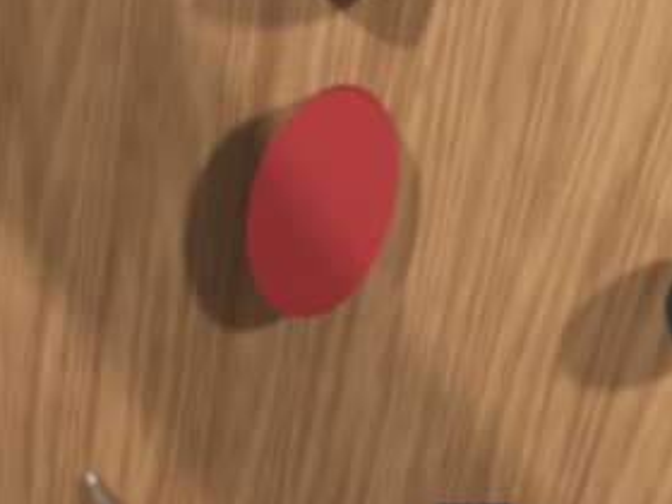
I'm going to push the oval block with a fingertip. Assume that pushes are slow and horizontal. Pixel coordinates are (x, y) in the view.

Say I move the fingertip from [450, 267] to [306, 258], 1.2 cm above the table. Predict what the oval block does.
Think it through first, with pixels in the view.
In the view, it goes mostly left.
The center of mass is at [324, 202].
The push's line passes below the center of mass.
Pushing left, below the center of mass, turns it clockwise.
Answer: It slides, and turns clockwise by about 40° (seen from above).
